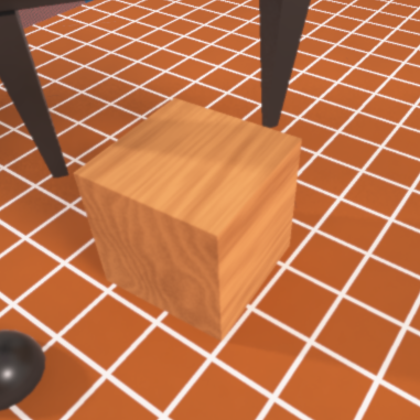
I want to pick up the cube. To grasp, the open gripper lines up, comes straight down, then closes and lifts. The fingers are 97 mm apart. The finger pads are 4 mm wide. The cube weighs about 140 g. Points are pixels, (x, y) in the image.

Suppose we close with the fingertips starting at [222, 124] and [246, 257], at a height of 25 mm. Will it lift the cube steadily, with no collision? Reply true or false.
false
